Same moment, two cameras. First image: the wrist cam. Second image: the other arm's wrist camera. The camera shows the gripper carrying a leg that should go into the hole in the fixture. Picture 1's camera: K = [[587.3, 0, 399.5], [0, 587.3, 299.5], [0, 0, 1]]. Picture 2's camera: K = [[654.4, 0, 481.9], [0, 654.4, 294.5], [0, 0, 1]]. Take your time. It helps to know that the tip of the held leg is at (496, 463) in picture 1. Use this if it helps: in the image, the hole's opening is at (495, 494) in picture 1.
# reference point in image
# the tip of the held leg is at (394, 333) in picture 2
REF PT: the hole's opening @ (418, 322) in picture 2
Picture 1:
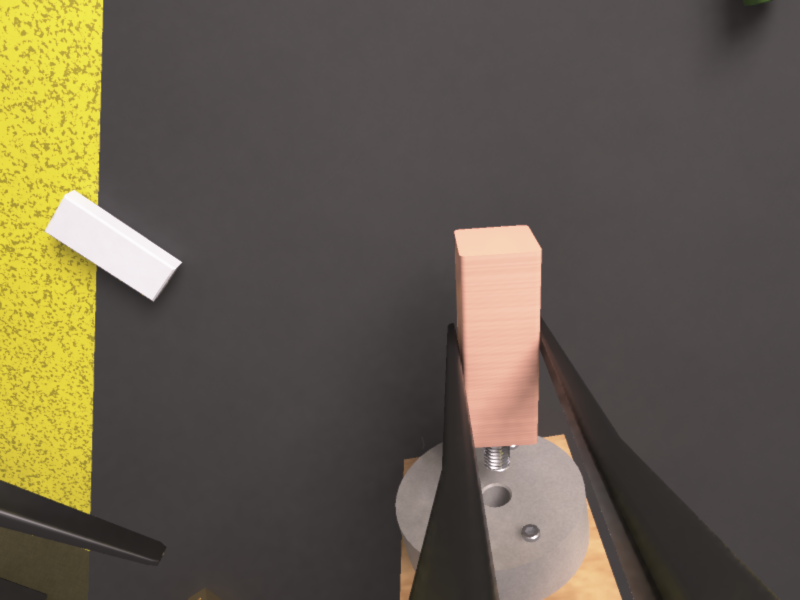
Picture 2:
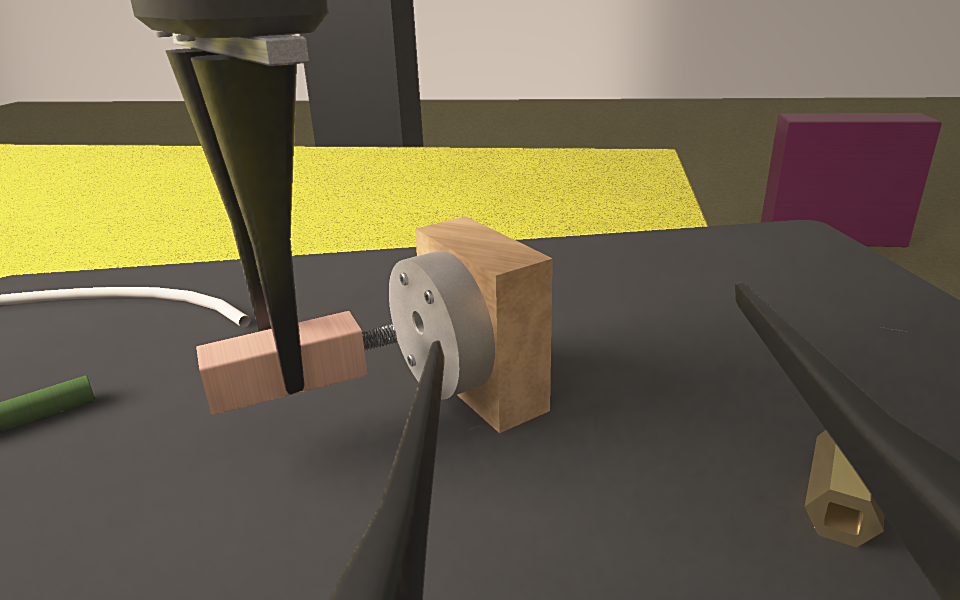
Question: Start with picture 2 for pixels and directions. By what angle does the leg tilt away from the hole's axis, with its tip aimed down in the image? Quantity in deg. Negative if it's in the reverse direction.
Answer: 4
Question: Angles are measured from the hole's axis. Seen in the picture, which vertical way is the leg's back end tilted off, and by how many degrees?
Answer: Up, 4°
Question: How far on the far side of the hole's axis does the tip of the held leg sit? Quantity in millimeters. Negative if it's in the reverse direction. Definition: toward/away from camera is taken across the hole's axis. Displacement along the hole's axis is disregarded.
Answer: 3.3
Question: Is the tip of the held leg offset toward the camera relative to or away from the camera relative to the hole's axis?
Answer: away
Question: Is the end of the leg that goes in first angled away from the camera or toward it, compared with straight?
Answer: toward
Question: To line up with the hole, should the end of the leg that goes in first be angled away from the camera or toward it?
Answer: away
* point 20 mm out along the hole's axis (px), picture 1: (485, 444)
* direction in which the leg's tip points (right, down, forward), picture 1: [0.08, 0.90, 0.43]
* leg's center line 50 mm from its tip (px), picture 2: (266, 365)
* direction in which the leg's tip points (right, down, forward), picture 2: [0.91, -0.21, 0.36]
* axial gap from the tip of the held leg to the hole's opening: 9.8 mm
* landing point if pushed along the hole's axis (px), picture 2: (416, 326)
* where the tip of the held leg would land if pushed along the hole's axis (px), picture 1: (501, 487)
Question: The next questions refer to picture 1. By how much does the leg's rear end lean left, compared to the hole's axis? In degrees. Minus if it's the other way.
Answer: -8
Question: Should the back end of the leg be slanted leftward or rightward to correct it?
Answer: It should be slanted leftward.
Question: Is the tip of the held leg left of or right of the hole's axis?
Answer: right
